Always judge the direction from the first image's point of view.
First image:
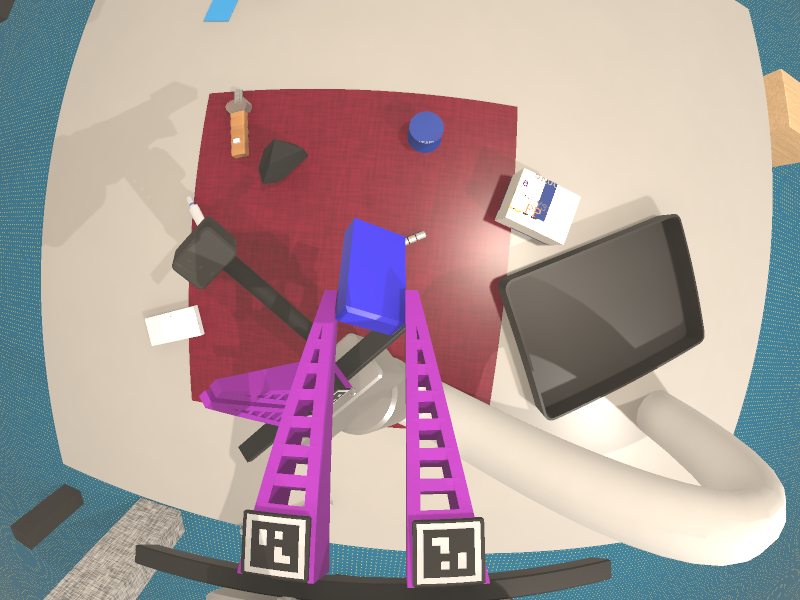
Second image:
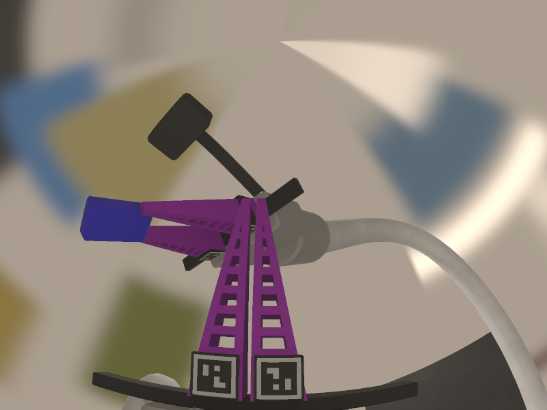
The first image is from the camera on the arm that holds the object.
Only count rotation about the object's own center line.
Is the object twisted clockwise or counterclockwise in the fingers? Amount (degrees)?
clockwise, 29 degrees
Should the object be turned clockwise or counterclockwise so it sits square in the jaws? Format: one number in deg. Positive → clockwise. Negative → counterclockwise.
-29
